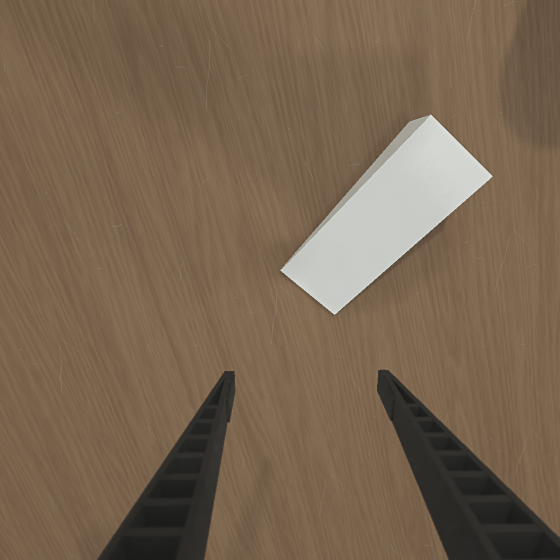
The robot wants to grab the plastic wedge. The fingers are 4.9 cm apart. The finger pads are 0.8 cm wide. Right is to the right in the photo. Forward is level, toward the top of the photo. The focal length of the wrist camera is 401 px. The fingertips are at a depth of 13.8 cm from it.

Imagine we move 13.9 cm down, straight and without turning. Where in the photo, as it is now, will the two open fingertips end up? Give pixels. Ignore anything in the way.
(255, 275) and (327, 274)

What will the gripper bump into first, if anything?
The plastic wedge

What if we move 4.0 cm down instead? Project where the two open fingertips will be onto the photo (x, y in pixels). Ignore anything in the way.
(244, 333) and (355, 333)

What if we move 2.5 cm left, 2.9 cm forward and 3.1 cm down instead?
(177, 275) and (300, 274)

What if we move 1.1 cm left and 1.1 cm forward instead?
(200, 351) and (346, 350)

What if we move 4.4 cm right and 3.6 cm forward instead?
(369, 279) and (521, 278)

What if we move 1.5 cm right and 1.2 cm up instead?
(279, 400) and (434, 399)

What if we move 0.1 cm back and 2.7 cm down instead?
(241, 349) and (361, 349)

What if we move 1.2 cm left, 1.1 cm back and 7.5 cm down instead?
(227, 327) and (319, 326)

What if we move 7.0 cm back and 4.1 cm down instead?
(247, 465) and (347, 464)
